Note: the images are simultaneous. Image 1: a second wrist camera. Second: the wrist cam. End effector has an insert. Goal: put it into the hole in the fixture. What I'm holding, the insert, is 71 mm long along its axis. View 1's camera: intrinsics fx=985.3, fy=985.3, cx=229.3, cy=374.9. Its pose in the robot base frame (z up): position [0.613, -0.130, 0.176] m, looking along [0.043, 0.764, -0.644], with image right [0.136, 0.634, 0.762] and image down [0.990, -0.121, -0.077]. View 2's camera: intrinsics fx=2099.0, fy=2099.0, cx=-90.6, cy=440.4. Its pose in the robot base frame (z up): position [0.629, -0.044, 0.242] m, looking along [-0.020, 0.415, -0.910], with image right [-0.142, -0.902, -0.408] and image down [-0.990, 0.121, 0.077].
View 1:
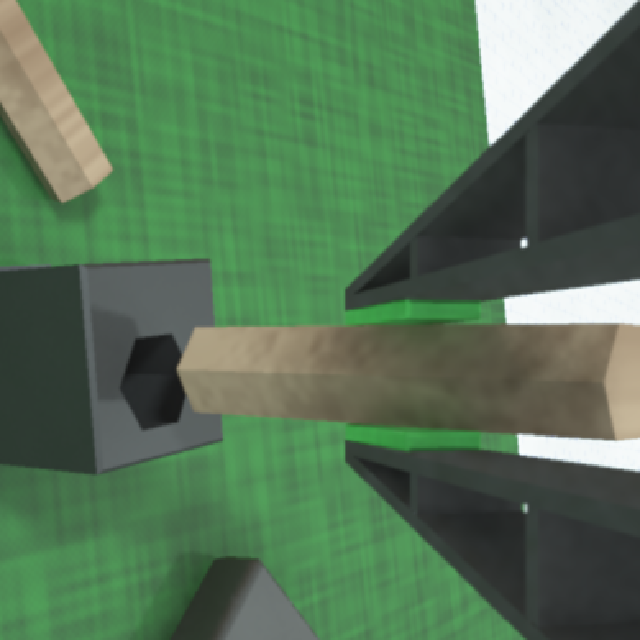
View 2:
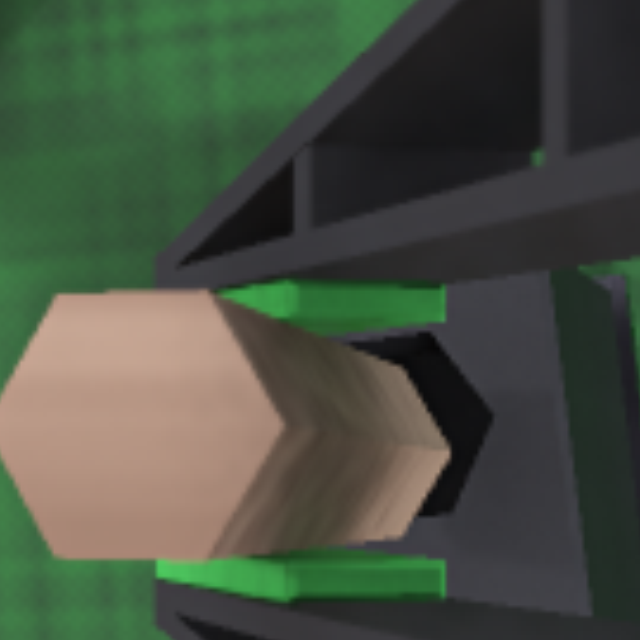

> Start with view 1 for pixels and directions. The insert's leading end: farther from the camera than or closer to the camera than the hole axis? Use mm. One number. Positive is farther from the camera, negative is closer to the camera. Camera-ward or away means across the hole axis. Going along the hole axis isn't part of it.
0.3

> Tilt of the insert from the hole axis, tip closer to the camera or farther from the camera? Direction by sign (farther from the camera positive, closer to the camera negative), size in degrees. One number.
4

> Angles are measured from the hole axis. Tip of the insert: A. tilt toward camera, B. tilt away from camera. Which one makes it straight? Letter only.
A

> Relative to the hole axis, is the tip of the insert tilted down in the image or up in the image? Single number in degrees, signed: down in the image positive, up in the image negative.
-1

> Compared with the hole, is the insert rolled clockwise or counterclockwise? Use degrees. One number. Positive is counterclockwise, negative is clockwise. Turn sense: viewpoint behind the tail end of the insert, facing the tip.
-7

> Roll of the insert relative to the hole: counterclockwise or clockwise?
clockwise
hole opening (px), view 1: (157, 381)
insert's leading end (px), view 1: (211, 369)
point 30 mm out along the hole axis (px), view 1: (294, 384)
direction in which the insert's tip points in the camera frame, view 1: [-0.73, -0.02, 0.68]
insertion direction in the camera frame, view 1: [-0.77, -0.01, 0.64]
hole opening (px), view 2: (388, 428)
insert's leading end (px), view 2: (352, 452)
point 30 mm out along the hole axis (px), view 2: (304, 422)
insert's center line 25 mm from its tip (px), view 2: (296, 445)
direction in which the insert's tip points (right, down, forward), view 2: [0.36, 0.02, 0.93]
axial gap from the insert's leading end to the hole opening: 12.4 mm
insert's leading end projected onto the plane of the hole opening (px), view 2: (384, 453)
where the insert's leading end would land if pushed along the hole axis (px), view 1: (158, 369)

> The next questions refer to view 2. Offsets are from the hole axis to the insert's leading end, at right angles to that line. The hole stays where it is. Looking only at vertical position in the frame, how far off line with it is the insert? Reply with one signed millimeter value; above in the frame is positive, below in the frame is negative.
-2.2 mm

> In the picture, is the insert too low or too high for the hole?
It's too low in the picture.
